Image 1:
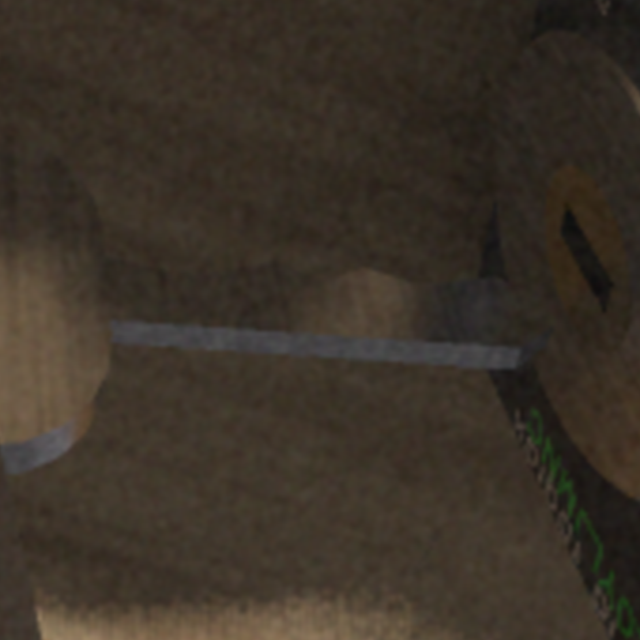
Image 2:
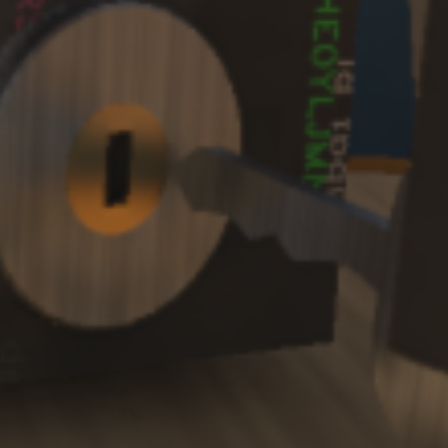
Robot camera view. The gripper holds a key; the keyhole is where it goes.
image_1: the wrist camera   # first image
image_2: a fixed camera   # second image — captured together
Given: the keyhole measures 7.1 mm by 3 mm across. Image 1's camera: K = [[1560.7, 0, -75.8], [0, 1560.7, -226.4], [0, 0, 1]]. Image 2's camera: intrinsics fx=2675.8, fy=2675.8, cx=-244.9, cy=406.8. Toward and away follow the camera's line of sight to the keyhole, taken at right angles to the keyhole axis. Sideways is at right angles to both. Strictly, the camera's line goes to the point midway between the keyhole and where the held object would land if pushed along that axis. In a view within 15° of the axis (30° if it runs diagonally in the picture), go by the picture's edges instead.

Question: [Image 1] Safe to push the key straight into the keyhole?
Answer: No. Swing the key's tail end 8° down in the image, pivoting on its tip. Move the key 4.1 mm up in the image and 6.1 mm toward the camera. Then slide it straight in.
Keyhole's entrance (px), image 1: (586, 257)
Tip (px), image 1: (546, 324)
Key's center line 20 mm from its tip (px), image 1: (268, 305)
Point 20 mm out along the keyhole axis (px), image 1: (301, 283)
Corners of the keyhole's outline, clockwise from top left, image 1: (568, 203), (613, 284), (605, 314), (560, 233)
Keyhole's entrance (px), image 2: (117, 168)
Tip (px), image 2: (187, 171)
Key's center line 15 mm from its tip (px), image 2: (280, 213)
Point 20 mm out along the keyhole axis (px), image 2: (262, 201)
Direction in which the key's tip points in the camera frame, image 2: [-0.42, -0.33, 0.84]
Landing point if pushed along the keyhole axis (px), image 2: (178, 169)
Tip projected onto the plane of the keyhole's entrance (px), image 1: (564, 322)

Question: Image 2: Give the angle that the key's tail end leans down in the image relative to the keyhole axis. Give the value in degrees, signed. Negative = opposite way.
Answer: 7

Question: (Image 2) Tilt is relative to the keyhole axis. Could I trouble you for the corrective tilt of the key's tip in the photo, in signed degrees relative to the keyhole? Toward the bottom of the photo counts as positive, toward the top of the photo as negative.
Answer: +7°

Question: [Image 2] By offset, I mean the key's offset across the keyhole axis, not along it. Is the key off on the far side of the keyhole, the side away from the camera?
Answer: Yes

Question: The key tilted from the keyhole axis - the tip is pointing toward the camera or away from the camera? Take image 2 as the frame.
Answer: Away

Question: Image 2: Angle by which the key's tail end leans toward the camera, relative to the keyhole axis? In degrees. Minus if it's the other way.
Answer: 4
